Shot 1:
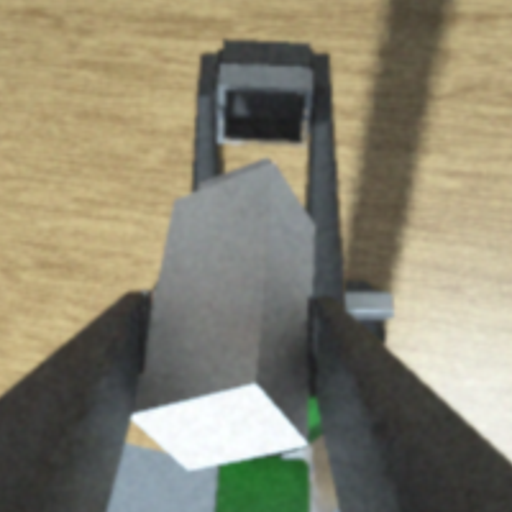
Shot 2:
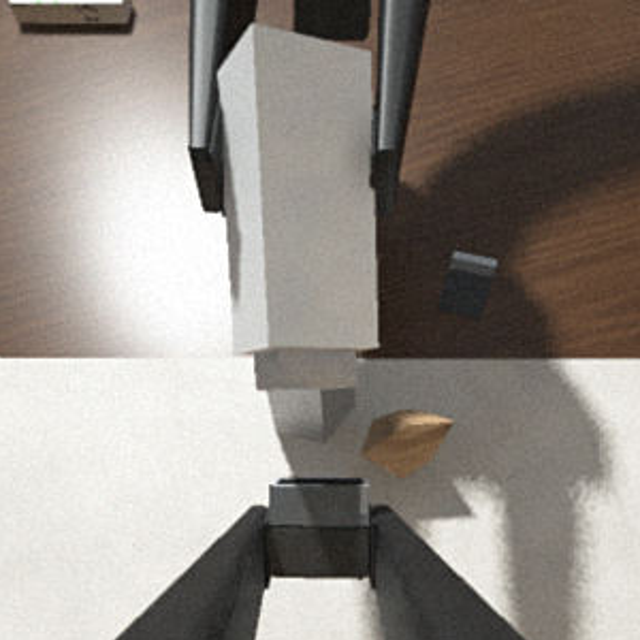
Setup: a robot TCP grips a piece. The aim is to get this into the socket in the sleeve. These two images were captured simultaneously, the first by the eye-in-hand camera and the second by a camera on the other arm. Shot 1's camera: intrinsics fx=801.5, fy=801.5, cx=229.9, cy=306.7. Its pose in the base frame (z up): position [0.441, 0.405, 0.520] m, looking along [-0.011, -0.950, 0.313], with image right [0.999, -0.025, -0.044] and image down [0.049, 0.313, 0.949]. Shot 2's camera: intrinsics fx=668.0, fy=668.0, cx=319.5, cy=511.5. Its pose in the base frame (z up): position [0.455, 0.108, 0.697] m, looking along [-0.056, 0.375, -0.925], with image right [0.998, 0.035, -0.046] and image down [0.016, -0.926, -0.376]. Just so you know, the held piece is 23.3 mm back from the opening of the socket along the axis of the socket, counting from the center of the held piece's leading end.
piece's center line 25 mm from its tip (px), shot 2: [301, 283]
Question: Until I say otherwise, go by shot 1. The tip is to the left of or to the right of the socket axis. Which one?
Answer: left
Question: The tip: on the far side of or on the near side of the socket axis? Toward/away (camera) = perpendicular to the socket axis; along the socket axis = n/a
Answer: far side
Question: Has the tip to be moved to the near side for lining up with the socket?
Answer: yes
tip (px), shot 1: [247, 189]
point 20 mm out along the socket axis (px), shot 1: [262, 164]
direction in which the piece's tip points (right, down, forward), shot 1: [0.09, -0.75, 0.65]
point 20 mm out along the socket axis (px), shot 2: [321, 402]
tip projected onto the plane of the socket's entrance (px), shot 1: [249, 134]
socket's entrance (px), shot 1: [263, 117]
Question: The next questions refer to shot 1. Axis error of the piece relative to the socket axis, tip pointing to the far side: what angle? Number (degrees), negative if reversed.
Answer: 0
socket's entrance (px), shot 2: [320, 481]
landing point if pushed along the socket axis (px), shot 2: [305, 483]
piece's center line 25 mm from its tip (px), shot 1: [239, 257]
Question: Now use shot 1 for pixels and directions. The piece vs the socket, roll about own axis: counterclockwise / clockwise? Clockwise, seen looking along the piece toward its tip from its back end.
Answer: counterclockwise
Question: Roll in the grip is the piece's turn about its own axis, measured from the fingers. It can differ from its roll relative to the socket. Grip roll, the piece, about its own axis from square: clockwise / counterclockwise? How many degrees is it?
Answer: 30 deg counterclockwise
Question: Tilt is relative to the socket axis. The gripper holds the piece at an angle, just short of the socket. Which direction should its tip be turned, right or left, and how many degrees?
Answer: Left, 3 degrees
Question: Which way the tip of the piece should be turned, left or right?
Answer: It should be turned to the left.
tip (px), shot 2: [305, 389]
